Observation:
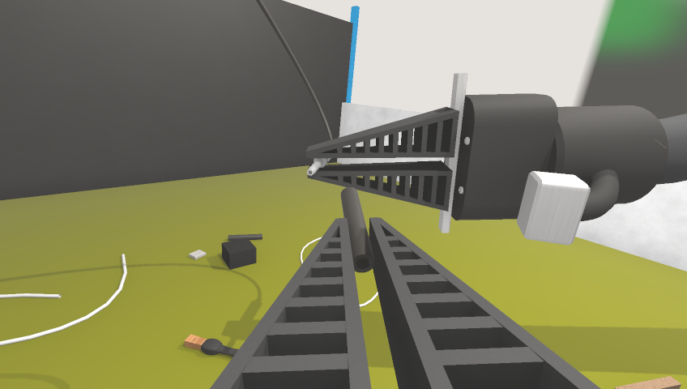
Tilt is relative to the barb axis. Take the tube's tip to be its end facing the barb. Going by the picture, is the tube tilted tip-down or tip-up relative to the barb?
tip-up
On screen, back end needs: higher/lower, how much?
Higher, 8°
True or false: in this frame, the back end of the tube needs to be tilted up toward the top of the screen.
True
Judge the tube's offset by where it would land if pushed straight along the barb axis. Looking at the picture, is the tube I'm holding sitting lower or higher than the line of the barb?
lower
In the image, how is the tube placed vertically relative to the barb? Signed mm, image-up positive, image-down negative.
-1.3 mm
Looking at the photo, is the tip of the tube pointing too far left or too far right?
It's pointing too far left.
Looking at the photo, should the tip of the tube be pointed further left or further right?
It should be pointed further right.
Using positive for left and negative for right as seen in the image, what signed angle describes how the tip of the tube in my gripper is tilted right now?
14°
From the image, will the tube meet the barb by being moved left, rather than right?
Yes
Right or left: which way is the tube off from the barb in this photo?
It's off to the right.
